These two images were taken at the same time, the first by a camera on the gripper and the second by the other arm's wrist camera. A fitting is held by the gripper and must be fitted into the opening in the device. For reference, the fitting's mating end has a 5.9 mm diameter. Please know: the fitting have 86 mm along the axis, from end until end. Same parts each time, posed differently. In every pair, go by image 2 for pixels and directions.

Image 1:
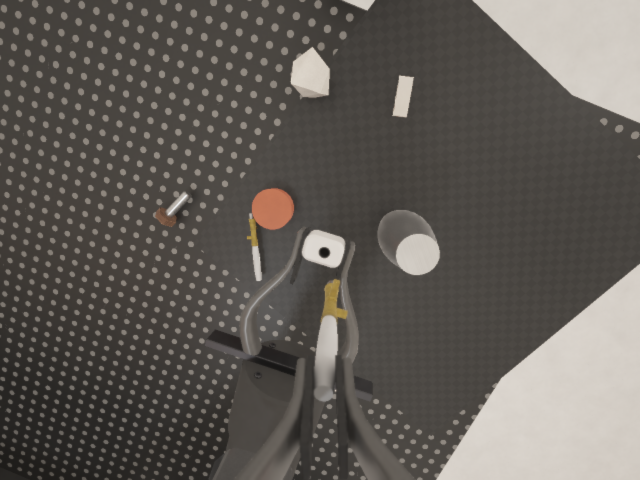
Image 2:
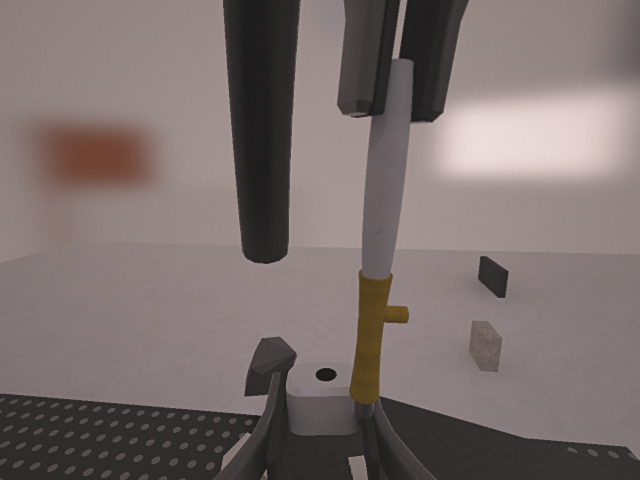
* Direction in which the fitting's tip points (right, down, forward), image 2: [-0.04, 0.96, 0.29]
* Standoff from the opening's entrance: 1 mm

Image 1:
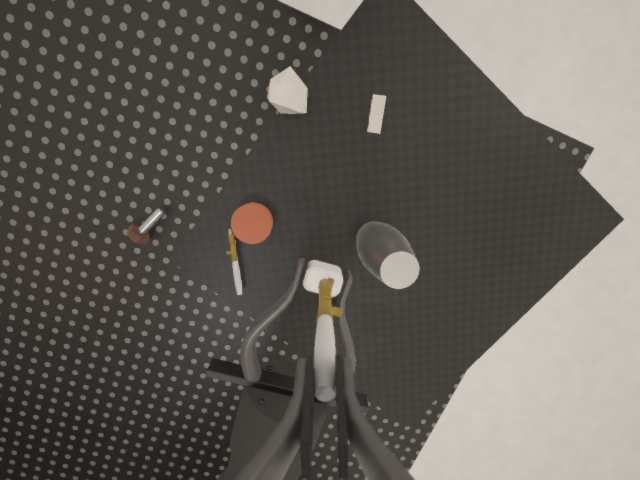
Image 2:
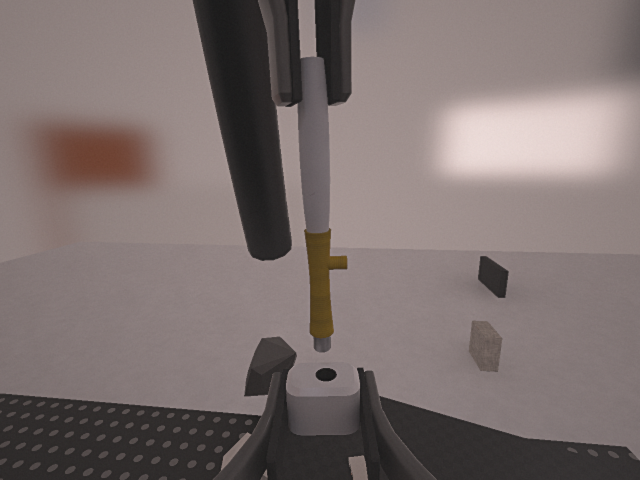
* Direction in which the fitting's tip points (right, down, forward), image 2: [0.04, 0.95, 0.30]
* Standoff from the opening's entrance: 8 mm

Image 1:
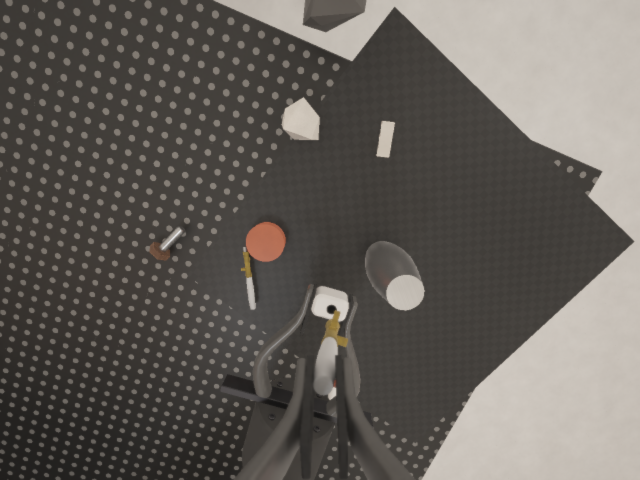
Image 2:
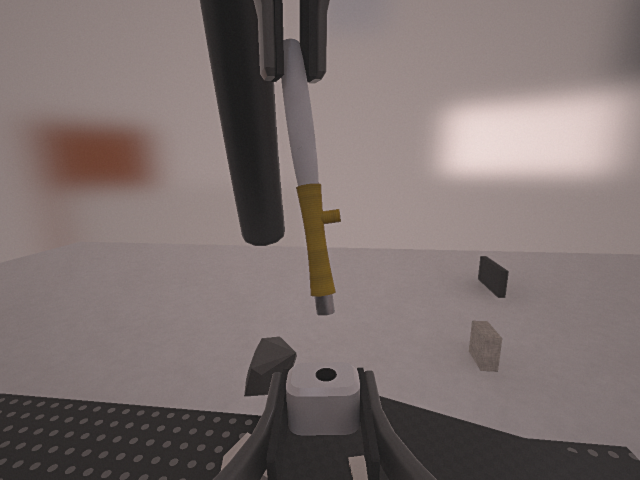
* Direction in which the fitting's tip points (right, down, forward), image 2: [0.13, 0.99, 0.00]
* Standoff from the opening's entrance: 21 mm

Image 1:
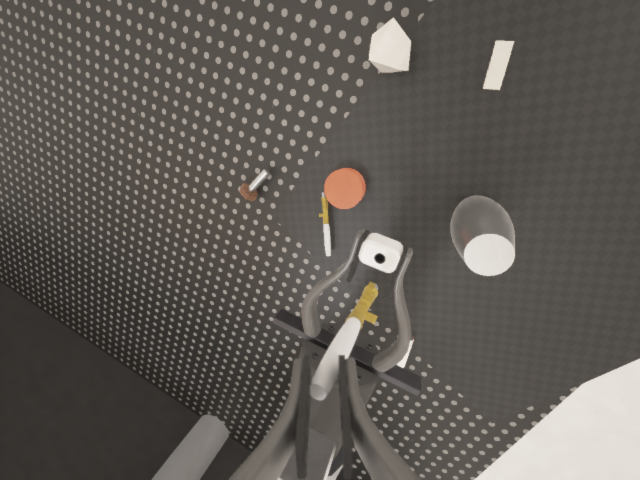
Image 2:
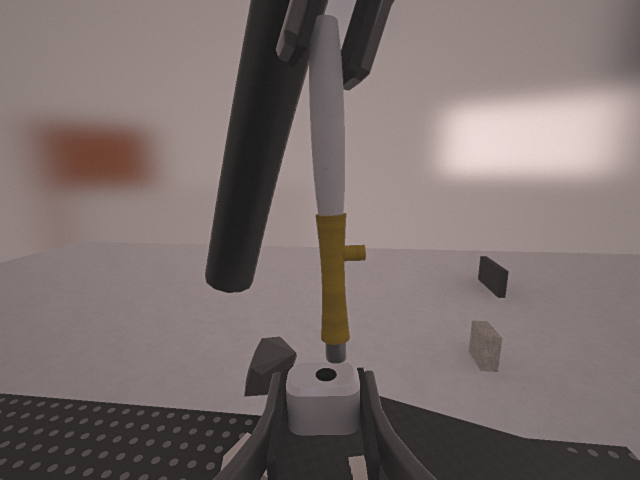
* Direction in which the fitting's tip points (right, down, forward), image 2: [0.04, 0.98, 0.18]
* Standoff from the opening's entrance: 14 mm
